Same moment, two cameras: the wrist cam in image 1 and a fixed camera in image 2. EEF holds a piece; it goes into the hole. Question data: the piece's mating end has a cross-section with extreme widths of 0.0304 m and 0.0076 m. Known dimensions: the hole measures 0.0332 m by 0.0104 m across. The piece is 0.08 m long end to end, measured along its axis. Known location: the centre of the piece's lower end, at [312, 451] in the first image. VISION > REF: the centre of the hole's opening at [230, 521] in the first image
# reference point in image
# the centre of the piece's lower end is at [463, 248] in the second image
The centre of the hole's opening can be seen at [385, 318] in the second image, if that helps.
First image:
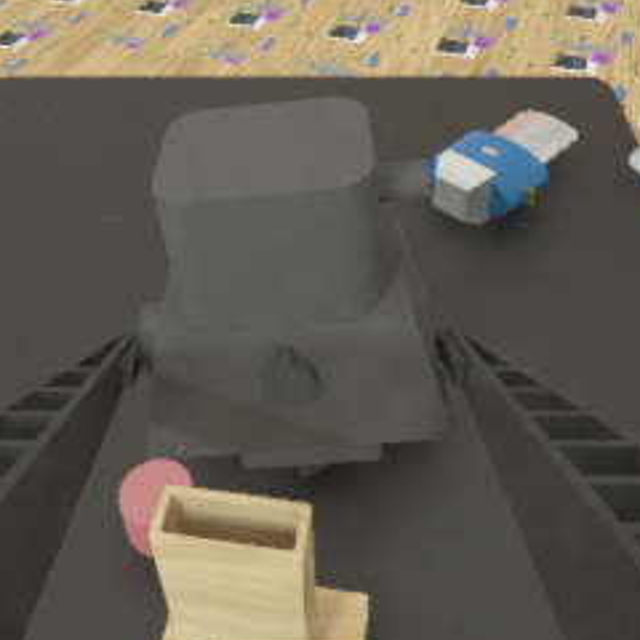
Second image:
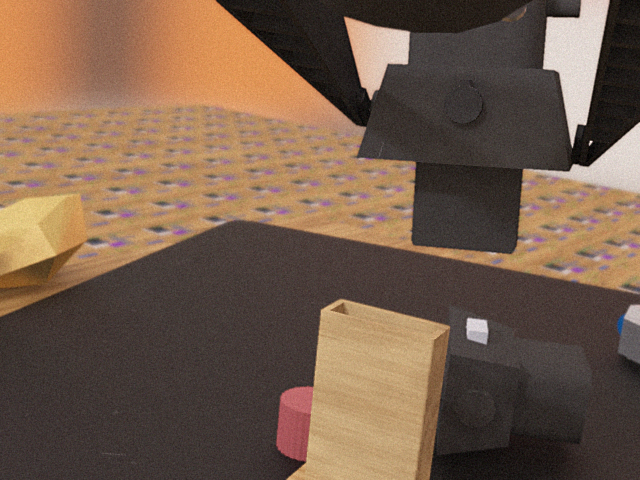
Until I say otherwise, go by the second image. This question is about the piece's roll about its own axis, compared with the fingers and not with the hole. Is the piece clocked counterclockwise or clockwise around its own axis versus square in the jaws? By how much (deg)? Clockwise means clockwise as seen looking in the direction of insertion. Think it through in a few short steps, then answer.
Across its tip, its midline runs from [415, 243] to [513, 252]
Square in the fingers, that would run from [415, 243] to [513, 252]
So it's rolled about 0°
Answer: 0°
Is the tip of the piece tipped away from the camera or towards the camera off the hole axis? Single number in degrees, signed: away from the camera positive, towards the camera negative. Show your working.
If it were straight, the piece would be seen about 76° from end-on
It's seen about 81° from end-on
Its back end leans 81 - 76 = 5° away from the camera, so its tip points towards the camera
Answer: -5
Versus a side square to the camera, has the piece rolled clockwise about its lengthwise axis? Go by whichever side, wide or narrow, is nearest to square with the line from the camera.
yes
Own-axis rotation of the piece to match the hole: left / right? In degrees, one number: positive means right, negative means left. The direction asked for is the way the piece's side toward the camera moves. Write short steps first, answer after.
Across its tip, its midline runs from [415, 243] to [513, 252]
Matched to the hole, that would run from [417, 242] to [511, 253]
So it's rolled about 10° right
Answer: -10
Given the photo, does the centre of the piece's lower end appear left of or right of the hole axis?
right
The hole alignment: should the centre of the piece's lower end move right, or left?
left
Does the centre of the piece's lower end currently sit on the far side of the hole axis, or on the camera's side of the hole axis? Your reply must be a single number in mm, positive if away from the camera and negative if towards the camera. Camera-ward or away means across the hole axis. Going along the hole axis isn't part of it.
-1.7
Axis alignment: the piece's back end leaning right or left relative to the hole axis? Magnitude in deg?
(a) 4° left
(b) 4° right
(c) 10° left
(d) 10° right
a
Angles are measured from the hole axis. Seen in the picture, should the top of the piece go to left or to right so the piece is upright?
right
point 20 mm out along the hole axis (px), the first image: [222, 473]
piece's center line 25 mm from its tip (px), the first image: [300, 372]
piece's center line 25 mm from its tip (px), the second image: [469, 163]
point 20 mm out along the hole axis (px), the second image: [392, 256]
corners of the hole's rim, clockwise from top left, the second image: [329, 310], [343, 302], [441, 326], [429, 335]
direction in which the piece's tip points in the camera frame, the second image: [-0.04, 0.99, 0.16]
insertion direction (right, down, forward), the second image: [-0.09, 0.96, 0.26]
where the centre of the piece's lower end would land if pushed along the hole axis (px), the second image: [452, 329]
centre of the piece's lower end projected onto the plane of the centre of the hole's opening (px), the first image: [315, 513]
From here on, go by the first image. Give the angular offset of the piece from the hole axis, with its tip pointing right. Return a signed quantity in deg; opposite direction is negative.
4
